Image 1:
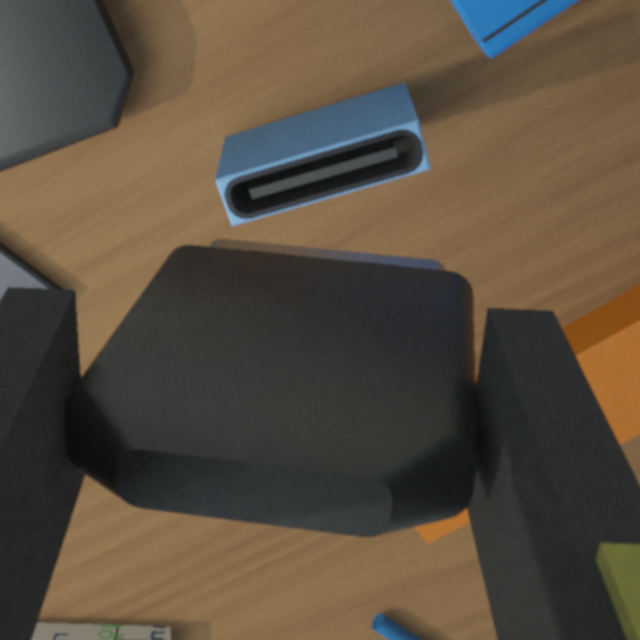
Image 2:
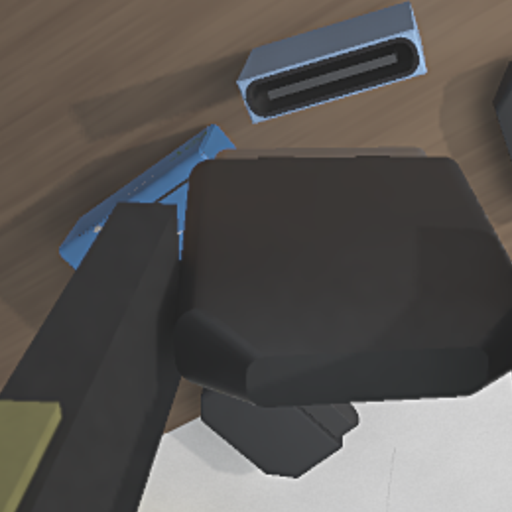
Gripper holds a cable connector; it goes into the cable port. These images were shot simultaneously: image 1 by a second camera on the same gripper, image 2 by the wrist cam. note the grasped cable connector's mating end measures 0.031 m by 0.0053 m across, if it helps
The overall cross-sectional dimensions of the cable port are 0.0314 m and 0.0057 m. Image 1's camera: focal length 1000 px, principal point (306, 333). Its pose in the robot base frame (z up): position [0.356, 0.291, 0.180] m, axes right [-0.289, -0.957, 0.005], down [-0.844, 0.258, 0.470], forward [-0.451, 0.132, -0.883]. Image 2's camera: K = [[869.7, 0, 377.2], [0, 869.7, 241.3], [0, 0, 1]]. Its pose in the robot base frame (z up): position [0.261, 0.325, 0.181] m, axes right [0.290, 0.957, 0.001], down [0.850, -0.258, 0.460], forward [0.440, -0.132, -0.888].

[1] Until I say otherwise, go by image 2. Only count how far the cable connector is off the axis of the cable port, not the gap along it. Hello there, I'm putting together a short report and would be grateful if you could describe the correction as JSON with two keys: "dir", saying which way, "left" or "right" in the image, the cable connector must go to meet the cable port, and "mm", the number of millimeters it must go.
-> {"dir": "left", "mm": 0.6}
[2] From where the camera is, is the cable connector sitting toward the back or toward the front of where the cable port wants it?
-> back
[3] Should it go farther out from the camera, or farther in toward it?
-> Farther in toward the camera, 1.0 mm.
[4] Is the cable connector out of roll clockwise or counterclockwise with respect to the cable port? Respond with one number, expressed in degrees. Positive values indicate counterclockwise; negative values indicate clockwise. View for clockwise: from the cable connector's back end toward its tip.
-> -20
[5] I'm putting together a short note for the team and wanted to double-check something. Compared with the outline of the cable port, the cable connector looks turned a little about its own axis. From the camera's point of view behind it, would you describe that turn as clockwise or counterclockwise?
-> Clockwise
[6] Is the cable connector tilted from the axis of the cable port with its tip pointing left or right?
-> Left
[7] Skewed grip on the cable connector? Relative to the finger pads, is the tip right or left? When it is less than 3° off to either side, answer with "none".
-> Left
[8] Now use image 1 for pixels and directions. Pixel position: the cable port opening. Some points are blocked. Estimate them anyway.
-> (322, 175)
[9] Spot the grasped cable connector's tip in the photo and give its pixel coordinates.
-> (325, 267)
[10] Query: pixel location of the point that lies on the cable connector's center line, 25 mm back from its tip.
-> (296, 356)
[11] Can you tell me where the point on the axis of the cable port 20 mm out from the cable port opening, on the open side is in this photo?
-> (325, 220)
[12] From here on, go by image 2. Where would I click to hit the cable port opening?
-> (331, 78)
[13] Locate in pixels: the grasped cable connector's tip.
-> (322, 164)
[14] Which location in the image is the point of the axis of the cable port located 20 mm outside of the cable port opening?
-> (325, 113)
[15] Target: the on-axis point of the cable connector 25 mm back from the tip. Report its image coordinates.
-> (341, 248)
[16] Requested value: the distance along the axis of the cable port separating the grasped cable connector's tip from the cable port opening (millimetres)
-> 39.0
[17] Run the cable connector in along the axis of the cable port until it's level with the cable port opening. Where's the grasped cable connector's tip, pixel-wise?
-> (333, 83)
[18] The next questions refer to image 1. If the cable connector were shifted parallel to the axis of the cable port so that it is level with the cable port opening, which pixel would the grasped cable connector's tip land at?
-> (320, 168)
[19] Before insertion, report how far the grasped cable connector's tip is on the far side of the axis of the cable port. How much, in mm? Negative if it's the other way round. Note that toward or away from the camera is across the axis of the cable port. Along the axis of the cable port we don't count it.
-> -1.1
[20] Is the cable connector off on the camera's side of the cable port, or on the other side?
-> the camera's side
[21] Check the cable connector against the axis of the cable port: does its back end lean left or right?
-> Left
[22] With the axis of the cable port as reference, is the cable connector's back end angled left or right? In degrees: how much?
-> 8° left
